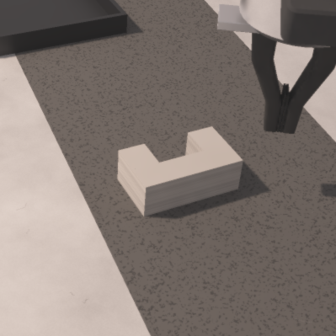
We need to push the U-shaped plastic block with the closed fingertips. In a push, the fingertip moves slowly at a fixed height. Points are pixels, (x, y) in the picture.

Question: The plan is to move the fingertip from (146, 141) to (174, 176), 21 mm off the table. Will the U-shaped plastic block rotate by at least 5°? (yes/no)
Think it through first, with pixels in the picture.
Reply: In the picture, it goes mostly down.
The center of mass is at (181, 172). Projected to the push's height, it's at (182, 165).
The push's line passes left of the center of mass.
Pushing down, left of the center of mass, turns it counterclockwise.
Answer: yes
